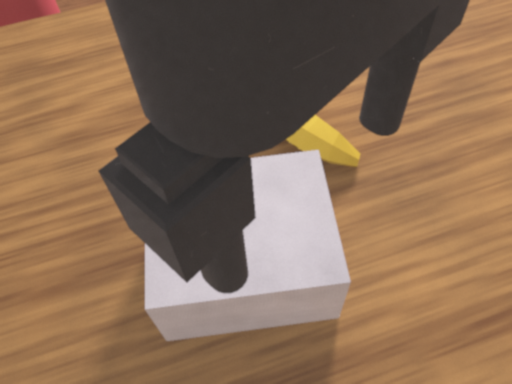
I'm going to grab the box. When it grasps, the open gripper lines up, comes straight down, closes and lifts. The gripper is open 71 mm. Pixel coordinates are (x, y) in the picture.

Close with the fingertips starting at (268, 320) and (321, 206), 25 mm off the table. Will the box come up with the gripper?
No.
